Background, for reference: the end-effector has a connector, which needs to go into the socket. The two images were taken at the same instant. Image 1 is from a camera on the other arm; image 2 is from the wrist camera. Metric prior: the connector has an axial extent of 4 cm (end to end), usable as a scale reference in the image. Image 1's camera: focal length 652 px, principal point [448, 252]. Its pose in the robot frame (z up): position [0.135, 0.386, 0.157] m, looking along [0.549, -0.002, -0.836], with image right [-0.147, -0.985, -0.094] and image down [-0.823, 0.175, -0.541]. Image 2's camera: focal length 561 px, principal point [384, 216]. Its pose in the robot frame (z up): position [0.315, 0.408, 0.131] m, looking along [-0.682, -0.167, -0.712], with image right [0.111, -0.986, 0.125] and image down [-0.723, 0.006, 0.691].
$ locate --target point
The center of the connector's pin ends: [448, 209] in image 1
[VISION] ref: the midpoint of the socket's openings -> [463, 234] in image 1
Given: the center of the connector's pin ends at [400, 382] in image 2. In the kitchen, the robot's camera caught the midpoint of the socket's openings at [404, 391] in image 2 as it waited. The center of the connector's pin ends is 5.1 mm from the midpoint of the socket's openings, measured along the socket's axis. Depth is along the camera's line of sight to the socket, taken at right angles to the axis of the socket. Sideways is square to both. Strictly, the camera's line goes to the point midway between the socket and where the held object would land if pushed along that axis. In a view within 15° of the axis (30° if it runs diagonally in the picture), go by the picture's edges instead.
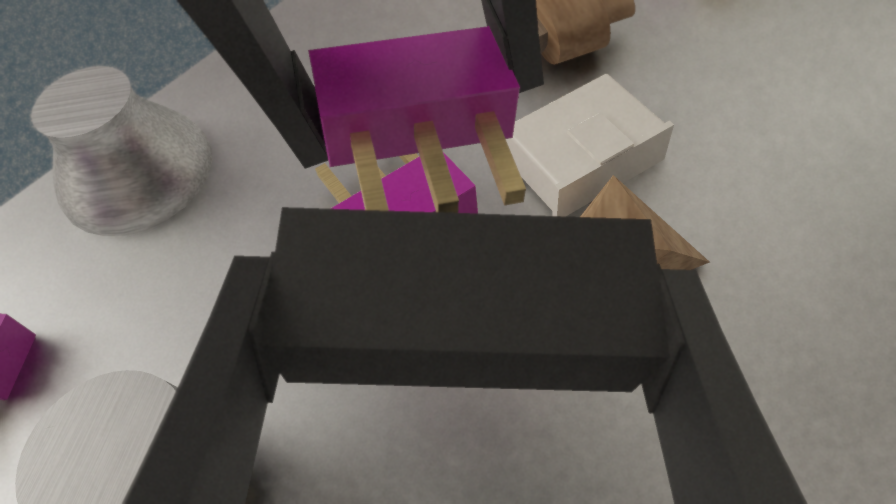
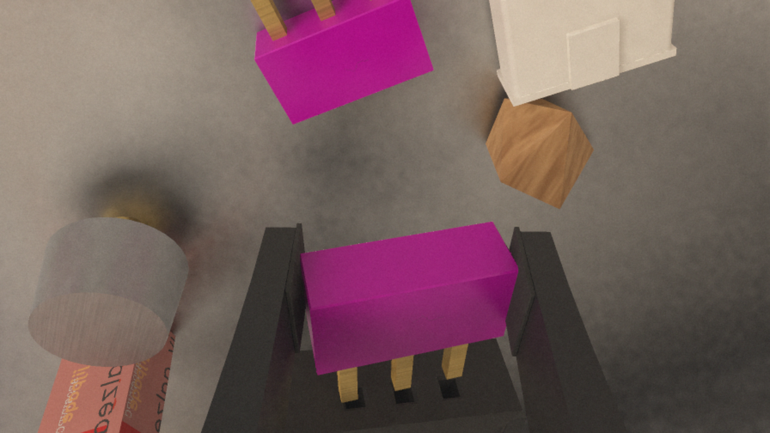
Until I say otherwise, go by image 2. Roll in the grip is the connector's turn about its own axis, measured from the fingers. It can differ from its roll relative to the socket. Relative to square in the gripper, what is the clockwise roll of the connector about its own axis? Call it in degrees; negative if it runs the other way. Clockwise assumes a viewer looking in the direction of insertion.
-15
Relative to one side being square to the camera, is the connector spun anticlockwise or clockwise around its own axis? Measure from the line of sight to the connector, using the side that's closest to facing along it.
anticlockwise
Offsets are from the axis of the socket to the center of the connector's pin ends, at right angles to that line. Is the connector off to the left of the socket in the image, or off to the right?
It's off to the left.
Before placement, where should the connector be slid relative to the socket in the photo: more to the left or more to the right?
It should be slid more to the right.
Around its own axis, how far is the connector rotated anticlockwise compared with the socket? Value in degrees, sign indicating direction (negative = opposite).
0
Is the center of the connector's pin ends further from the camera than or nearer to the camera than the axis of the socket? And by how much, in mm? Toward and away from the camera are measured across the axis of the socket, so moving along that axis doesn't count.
nearer, 1.7 mm
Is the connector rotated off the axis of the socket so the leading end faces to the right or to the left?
right
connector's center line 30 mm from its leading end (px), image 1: [412, 94]
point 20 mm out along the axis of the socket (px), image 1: [464, 138]
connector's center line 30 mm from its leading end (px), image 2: [406, 296]
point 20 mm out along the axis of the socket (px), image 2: [435, 351]
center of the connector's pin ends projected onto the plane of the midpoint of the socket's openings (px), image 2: [393, 391]
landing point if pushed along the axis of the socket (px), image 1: [447, 235]
